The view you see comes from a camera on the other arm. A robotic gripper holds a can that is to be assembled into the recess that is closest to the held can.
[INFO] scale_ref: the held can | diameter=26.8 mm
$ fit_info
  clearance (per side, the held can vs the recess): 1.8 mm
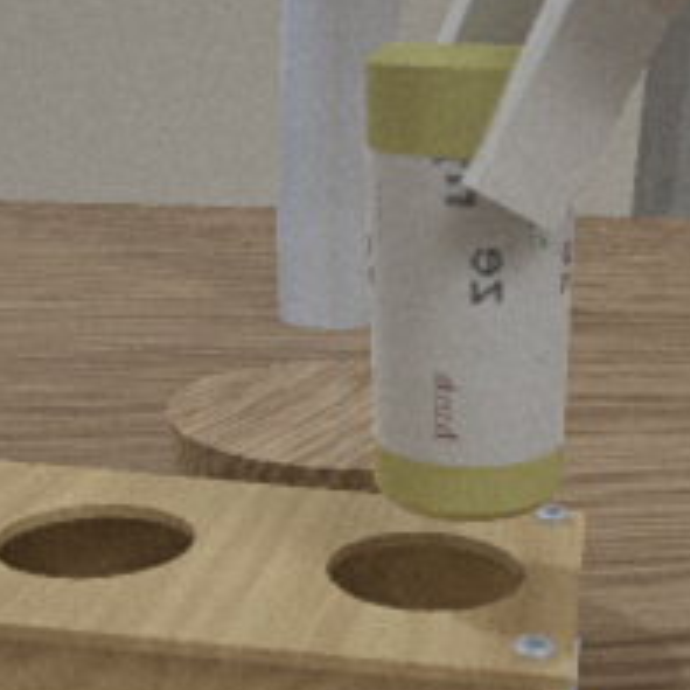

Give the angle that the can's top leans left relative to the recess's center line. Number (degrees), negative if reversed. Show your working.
Leading end at (468, 493)
50 mm back along its center line: (472, 118)
If it were straight, that would be at (486, 119)
The difference has a component of 13.5 px left
At about 7.91 px/mm, that's 13.5 / 7.91 = 1.7 mm
Its top leans asin(1.7 / 50) = 2° that way, so its leading end points right
Answer: 2

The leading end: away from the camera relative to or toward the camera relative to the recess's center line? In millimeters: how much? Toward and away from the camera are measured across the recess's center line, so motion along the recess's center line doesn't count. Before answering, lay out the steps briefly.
Leading end at (468, 493), recess at (425, 568)
Gap along the axis ≈ 13.9 mm
Pushed straight in, it lands at (463, 580)
Its miss has a component of 9.7 px toward the camera
Scale that way ≈ 2.67 px/mm
Offset = 9.7 / 2.67 = 3.6 mm
Answer: toward, 3.6 mm

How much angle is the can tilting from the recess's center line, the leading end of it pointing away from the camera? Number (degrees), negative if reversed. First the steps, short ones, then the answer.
If it were straight, the can would be seen about 70° from end-on
It's seen about 70° from end-on
Its top leans 70 - 70 = 0°
Answer: 0

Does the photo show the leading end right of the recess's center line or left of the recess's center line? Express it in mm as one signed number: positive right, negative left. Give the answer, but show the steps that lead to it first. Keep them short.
Leading end at (468, 493), recess at (425, 568)
Gap along the axis ≈ 13.9 mm
Pushed straight in, it lands at (463, 580)
Its miss has a component of 38.2 px right
Scale that way ≈ 6.56 px/mm
Offset = 38.2 / 6.56 = 5.8 mm
Answer: 5.8

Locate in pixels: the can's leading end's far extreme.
(468, 467)

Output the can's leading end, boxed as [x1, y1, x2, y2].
[389, 467, 545, 522]
